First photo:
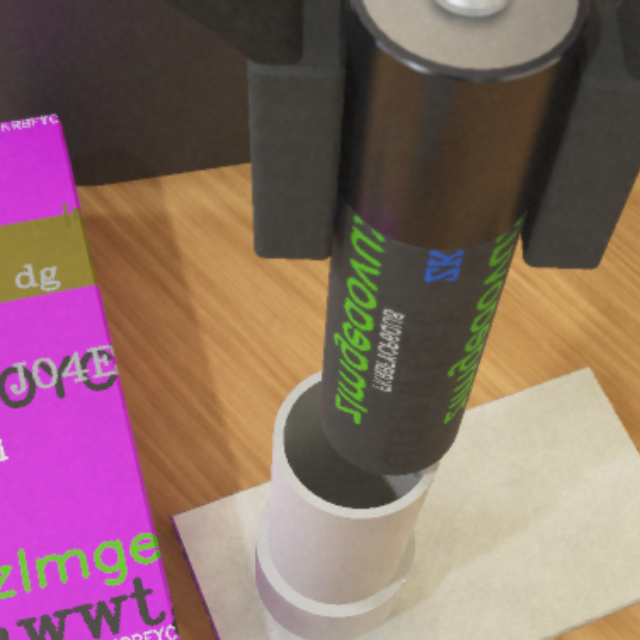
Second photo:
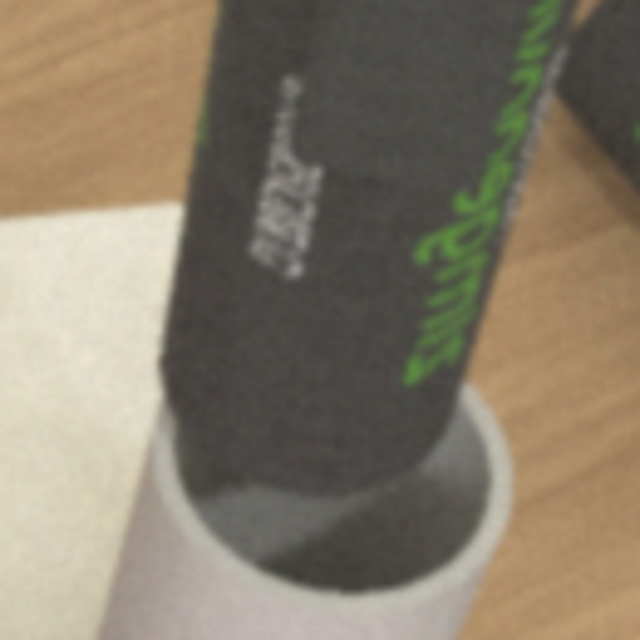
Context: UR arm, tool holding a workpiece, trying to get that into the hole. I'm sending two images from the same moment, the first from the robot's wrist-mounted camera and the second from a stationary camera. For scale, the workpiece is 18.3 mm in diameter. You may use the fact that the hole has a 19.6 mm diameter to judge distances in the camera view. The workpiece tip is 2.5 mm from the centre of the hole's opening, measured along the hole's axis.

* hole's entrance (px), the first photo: (358, 439)
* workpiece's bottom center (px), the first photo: (389, 413)
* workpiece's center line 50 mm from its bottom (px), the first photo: (442, 133)
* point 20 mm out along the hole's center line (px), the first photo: (374, 364)
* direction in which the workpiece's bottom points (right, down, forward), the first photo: [-0.05, 0.45, 0.89]
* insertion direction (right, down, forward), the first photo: [-0.08, 0.40, 0.91]
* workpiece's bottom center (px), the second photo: (307, 375)
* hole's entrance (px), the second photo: (332, 459)
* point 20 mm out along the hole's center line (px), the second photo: (404, 253)
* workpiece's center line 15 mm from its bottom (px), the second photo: (343, 221)
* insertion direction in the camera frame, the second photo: [-0.08, 0.54, 0.84]
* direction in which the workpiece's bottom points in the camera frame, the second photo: [-0.03, 0.53, 0.85]
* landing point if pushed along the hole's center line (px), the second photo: (299, 400)
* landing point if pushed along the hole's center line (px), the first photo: (387, 422)
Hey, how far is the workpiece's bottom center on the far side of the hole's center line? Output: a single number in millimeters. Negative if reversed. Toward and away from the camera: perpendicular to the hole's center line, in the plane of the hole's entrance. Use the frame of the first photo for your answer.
3.4
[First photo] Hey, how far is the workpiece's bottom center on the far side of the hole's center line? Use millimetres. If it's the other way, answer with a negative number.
3.4
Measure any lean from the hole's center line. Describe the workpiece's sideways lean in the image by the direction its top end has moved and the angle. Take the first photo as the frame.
Left, 2.2°
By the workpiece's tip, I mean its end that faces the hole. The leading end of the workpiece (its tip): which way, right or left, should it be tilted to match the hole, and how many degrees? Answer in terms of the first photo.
Left, 2.2°
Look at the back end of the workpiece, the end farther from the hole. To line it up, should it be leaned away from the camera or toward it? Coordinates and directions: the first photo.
Toward it
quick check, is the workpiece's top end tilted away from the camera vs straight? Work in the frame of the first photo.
yes
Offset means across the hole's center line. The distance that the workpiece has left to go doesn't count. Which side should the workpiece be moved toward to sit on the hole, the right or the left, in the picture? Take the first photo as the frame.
left
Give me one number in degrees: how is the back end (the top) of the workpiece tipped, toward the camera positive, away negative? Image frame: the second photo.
+1.9°
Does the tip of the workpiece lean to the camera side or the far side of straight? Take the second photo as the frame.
It leans to the far side, by 1.9°.
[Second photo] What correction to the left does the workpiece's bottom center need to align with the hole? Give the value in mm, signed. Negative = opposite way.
-3.1
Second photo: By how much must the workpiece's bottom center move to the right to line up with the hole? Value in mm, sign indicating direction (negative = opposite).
3.1
